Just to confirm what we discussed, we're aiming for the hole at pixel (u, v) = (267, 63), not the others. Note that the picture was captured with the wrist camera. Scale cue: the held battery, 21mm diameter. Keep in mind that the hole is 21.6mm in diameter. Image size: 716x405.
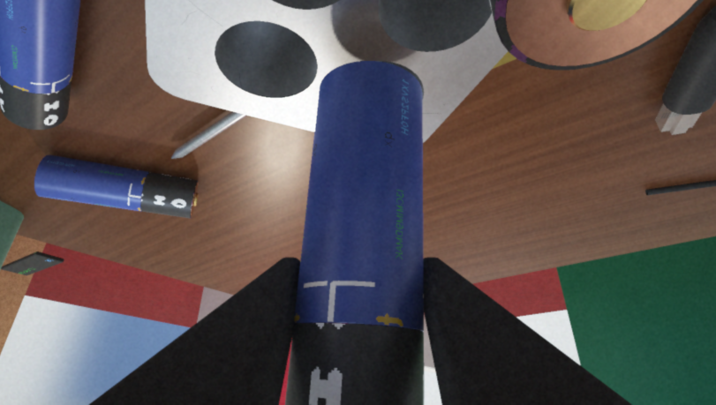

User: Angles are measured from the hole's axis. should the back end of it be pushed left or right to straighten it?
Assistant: right
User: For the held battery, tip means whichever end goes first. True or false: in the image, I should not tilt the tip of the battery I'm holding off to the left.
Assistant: False
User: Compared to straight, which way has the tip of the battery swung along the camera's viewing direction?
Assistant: Toward the camera
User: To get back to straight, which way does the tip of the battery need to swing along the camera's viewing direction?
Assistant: Away from the camera
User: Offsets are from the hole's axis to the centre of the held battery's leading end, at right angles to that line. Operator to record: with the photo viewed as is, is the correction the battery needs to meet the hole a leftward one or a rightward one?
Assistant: Leftward
